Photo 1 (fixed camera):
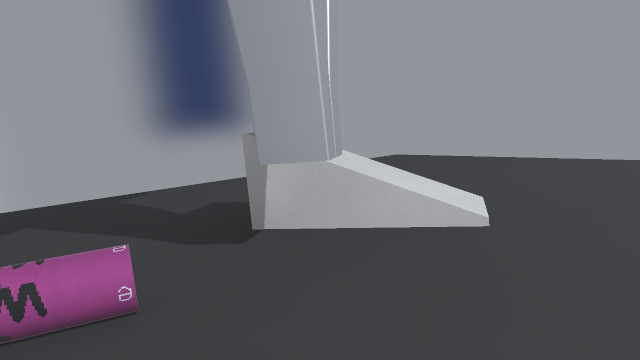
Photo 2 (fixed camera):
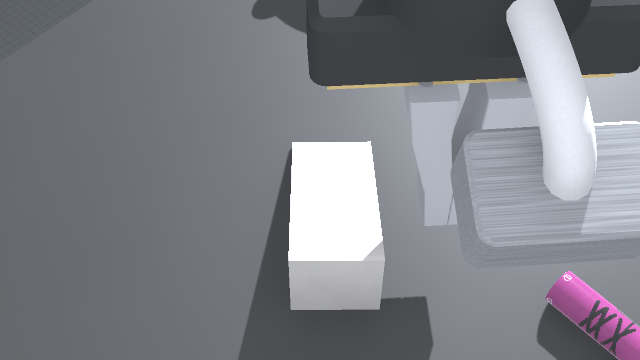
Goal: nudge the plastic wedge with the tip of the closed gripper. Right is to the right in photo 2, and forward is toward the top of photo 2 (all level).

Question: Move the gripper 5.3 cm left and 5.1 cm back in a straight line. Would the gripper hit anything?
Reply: Yes
